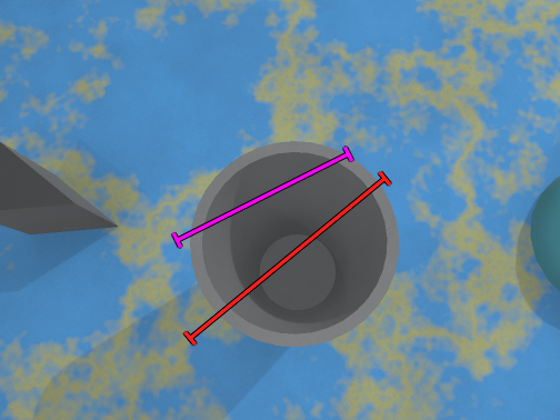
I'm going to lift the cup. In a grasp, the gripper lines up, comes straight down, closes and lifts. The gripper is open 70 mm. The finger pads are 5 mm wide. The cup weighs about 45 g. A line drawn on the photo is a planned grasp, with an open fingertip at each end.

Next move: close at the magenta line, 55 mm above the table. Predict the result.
It slips out as the fingers close.
